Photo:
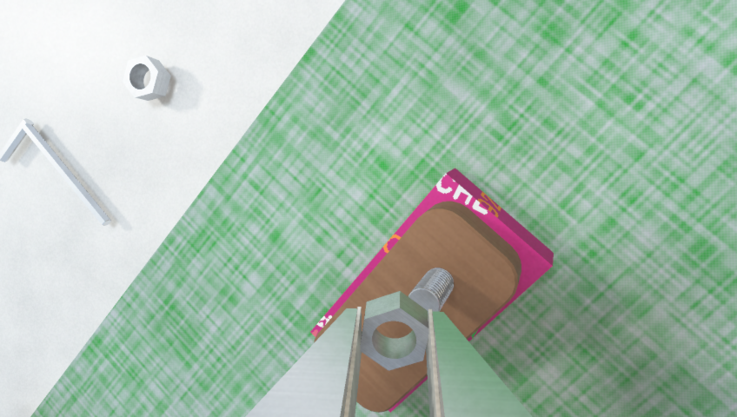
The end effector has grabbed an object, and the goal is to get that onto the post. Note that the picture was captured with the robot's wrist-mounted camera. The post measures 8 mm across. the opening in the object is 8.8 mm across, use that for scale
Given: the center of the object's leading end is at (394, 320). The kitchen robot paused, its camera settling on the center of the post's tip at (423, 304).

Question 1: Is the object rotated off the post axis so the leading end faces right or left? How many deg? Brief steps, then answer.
Leading end at (394, 320)
10 mm back along its center line: (393, 350)
If it were straight, that would be at (377, 342)
The difference has a component of 16.2 px right
At about 5.03 px/mm, that's 16.2 / 5.03 = 3.2 mm
Its back end leans asin(3.2 / 10) = 19° that way, so its leading end points left
Final answer: 19° left
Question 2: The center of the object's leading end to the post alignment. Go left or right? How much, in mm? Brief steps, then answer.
Leading end at (394, 320), post at (423, 304)
Gap along the axis ≈ 9.8 mm
Pushed straight on, it lands at (408, 302)
Its miss has a component of 14.4 px left
Scale that way ≈ 4.28 px/mm
Offset = 14.4 / 4.28 = 3.4 mm
Final answer: 3.4 mm right
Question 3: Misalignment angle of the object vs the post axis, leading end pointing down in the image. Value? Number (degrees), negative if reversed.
-7
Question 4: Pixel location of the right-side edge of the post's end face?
(439, 307)
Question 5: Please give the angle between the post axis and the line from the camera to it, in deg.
29
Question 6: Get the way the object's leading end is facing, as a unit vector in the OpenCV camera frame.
[0.07, -0.33, 0.94]
